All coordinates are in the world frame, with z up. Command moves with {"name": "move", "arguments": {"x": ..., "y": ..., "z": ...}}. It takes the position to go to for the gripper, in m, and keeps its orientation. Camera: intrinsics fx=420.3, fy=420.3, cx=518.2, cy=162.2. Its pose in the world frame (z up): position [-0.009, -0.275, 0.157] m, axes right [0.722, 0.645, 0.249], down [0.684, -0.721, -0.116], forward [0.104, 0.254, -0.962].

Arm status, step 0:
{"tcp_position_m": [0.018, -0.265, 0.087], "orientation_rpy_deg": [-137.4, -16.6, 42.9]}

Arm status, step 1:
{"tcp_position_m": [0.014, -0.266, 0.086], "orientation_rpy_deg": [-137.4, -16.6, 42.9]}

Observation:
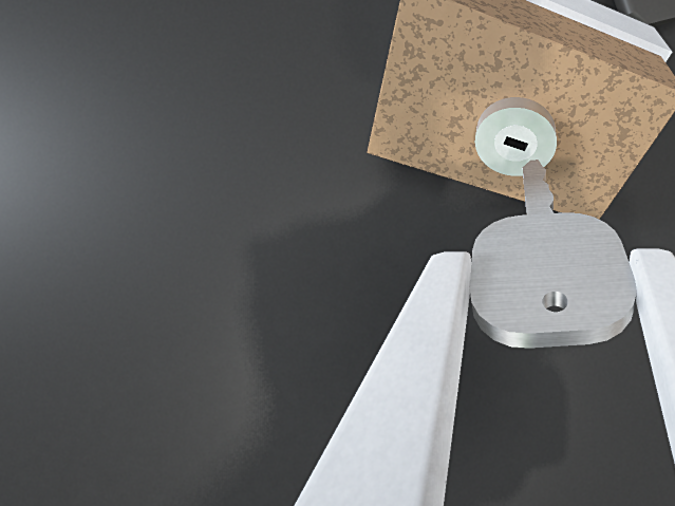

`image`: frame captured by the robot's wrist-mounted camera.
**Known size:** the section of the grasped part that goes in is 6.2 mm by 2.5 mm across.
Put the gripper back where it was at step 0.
{"name": "move", "arguments": {"x": 0.018, "y": -0.265, "z": 0.087}}

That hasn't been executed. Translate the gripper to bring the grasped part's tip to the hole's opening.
{"name": "move", "arguments": {"x": 0.008, "y": -0.261, "z": 0.070}}

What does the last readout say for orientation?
[-137.4, -16.6, 42.9]
